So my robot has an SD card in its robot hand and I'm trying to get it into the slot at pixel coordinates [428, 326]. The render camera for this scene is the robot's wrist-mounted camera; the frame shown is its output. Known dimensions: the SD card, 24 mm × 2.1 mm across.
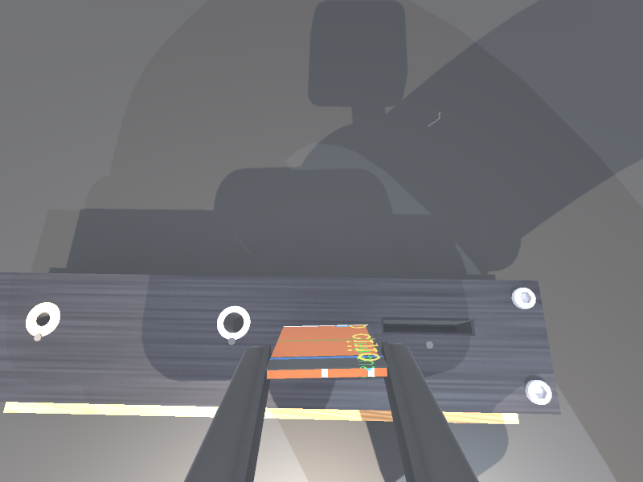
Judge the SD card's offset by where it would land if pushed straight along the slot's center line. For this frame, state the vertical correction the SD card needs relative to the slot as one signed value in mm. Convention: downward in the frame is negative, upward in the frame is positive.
+0.9 mm

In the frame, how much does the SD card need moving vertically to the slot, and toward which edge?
0.9 mm, toward the top edge

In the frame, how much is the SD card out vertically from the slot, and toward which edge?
0.9 mm, toward the bottom edge

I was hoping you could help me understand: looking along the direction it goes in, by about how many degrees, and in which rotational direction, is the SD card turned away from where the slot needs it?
2° counterclockwise

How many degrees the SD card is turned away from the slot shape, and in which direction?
2° counterclockwise

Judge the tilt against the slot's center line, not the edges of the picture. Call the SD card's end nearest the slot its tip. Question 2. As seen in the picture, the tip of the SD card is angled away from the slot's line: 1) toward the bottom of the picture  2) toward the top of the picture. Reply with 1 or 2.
2

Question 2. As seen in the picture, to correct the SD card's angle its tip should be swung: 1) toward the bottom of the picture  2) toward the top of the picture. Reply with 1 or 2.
1

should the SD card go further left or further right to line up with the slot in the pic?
further right
